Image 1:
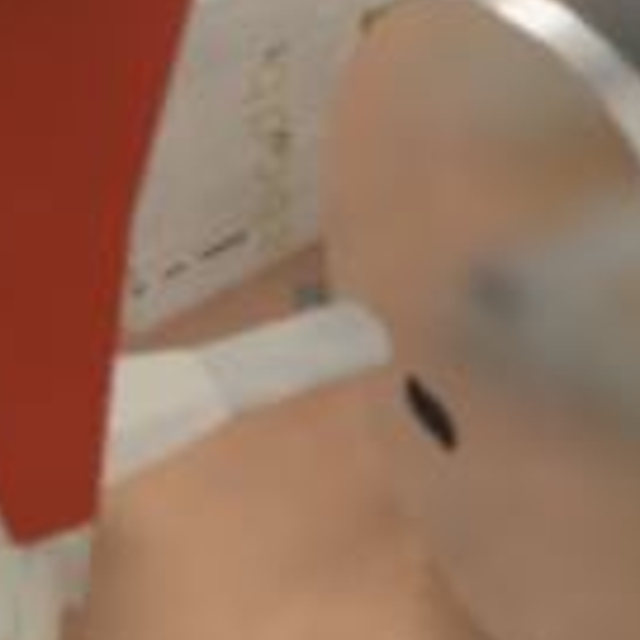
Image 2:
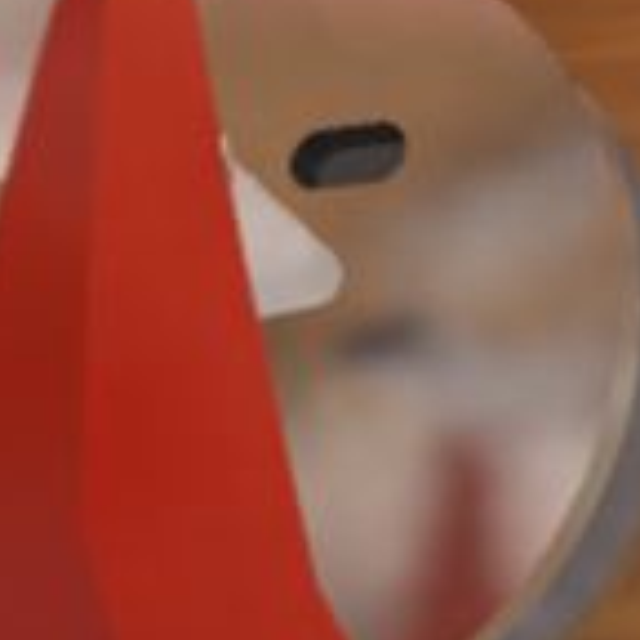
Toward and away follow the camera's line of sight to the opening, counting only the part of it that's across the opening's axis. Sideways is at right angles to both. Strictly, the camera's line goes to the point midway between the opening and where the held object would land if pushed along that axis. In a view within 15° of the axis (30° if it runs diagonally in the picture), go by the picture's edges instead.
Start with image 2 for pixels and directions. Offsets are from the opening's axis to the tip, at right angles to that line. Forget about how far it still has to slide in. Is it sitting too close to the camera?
Yes

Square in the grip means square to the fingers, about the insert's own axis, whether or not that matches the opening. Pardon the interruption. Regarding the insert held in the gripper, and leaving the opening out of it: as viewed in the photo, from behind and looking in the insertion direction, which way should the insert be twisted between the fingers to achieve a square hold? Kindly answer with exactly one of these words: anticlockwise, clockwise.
clockwise

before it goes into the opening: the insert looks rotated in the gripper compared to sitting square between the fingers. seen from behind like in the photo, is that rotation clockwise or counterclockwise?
counterclockwise

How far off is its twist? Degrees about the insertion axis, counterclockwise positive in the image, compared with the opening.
+11

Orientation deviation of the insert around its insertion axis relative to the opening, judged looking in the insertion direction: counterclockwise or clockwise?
counterclockwise

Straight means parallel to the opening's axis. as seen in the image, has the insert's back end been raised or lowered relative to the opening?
it's been raised.

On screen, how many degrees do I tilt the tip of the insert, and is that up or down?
6°, up

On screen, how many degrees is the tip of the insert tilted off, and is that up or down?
6°, down

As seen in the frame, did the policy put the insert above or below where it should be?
Below

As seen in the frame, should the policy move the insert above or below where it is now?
Above

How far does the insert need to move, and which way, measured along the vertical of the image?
12 mm toward the top
